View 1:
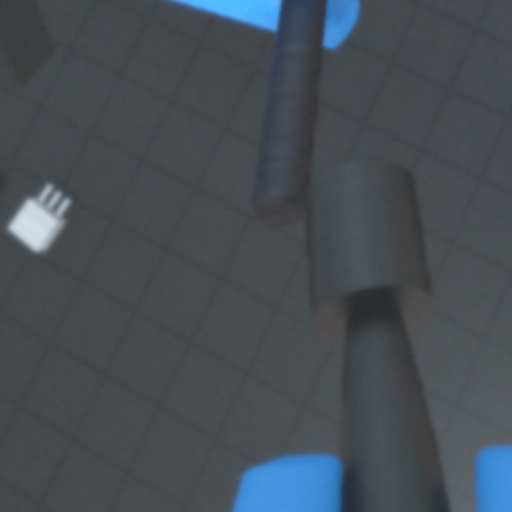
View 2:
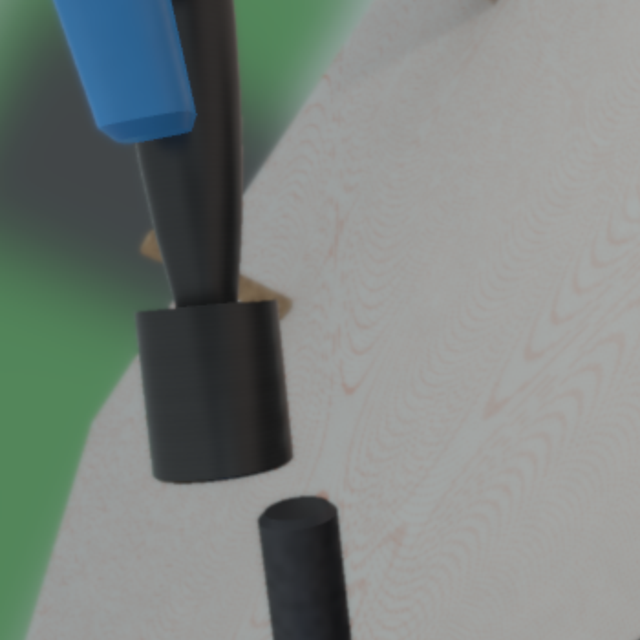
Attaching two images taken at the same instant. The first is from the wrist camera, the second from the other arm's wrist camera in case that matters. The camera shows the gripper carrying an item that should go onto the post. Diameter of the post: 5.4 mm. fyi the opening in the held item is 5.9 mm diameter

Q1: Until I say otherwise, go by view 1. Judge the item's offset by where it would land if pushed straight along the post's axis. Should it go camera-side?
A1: No.
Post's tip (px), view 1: [279, 213]
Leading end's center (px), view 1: [359, 188]
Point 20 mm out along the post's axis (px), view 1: [253, 433]
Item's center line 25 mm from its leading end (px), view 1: [391, 478]
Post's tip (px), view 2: [297, 507]
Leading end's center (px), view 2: [225, 469]
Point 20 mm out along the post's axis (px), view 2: [261, 209]
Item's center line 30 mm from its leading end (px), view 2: [181, 64]
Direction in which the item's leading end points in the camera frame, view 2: [0.09, 0.99, 0.06]
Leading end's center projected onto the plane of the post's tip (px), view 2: [226, 479]
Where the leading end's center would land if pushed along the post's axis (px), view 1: [360, 181]
